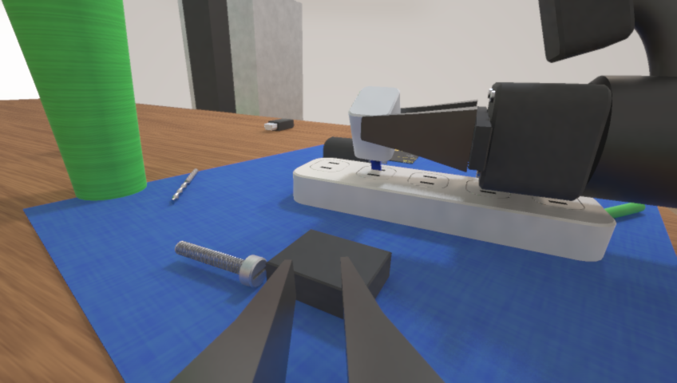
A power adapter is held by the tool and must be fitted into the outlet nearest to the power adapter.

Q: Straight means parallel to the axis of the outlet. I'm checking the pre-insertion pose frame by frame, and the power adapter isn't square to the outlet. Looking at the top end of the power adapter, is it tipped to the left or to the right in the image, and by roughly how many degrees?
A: To the left, about 7°
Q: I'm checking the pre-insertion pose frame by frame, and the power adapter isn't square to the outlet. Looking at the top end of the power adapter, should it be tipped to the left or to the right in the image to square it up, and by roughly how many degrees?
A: To the right, about 7°
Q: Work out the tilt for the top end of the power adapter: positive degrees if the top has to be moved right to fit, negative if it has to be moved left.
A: +7°
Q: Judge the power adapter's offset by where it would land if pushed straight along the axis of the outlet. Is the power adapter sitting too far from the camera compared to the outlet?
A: Yes
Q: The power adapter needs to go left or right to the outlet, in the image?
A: Left
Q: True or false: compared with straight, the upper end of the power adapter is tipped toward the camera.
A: True
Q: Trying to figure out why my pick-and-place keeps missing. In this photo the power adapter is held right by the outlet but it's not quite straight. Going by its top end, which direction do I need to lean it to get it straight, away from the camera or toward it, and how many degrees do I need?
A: Away from the camera, 28°
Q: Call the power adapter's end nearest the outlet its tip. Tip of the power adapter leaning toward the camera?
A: No
